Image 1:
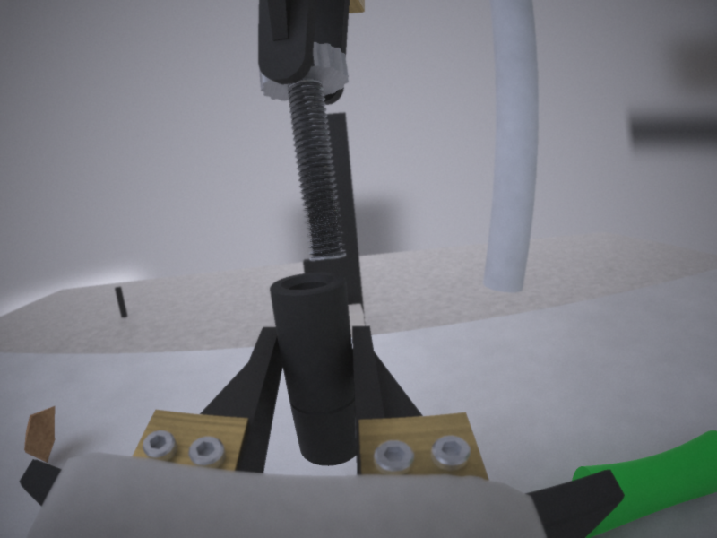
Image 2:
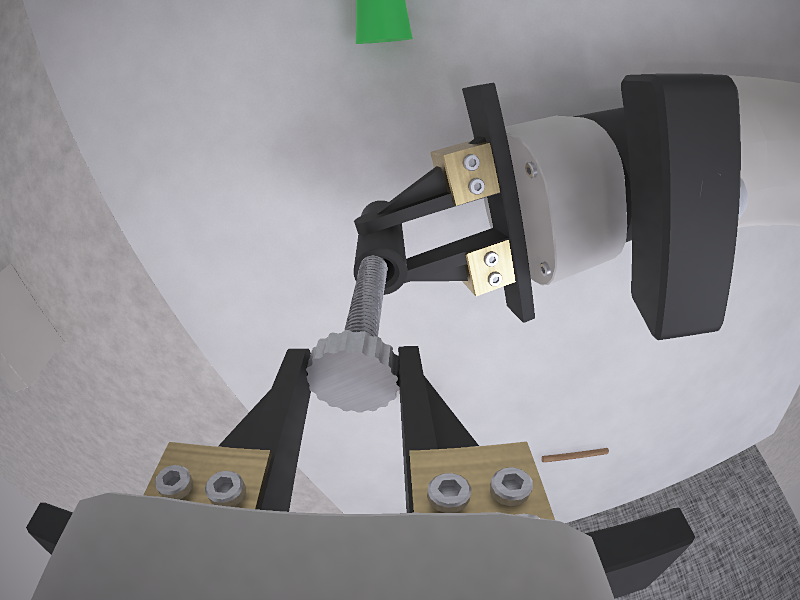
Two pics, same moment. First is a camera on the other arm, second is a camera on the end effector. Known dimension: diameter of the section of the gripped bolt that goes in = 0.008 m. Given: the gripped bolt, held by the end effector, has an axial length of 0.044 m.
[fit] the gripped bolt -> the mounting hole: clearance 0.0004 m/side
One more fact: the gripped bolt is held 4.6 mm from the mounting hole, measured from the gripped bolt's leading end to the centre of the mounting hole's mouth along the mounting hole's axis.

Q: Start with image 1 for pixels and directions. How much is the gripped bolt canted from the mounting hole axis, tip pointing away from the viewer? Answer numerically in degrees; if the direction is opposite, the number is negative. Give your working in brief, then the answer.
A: If it were straight, the gripped bolt would be seen about 78° from end-on
It's seen about 85° from end-on
Its rear end leans 85 - 78 = 7° away from the viewer, so its tip points toward the viewer
=> -7
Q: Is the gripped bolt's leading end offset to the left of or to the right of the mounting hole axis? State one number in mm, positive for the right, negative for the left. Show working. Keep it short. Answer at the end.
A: Tip at (328, 258), mounting hole at (307, 281)
Gap along the axis ≈ 4.6 mm
Pushed straight in, it lands at (330, 279)
Its miss has a component of 22.9 px to the right
Scale that way ≈ 4.71 px/mm
Offset = 22.9 / 4.71 = 4.9 mm
=> 4.9
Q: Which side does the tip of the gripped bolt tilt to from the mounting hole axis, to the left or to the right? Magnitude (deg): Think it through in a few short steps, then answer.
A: Tip at (328, 258)
30 mm back along its center line: (309, 118)
If it were straight, that would be at (315, 114)
The difference has a component of 6.0 px to the left
At about 4.82 px/mm, that's 6.0 / 4.82 = 1.2 mm
Its rear end leans asin(1.2 / 30) = 2° that way, so its tip points to the right
=> 2° right
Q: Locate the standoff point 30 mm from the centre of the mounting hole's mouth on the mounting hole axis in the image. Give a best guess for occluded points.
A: (293, 138)
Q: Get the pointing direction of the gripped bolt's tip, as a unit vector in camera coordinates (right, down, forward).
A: [0.14, 0.98, 0.12]
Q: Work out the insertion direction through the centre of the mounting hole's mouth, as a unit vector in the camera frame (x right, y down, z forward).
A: [0.08, 0.97, 0.23]
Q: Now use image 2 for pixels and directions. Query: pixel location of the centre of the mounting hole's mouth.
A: (380, 272)
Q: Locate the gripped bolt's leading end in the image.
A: (373, 266)
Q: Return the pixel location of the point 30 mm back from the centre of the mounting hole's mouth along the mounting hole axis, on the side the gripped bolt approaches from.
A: (380, 333)
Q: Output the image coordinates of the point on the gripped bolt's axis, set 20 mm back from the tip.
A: (365, 310)
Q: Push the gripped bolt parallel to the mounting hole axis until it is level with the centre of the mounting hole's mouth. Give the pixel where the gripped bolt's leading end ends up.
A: (374, 259)
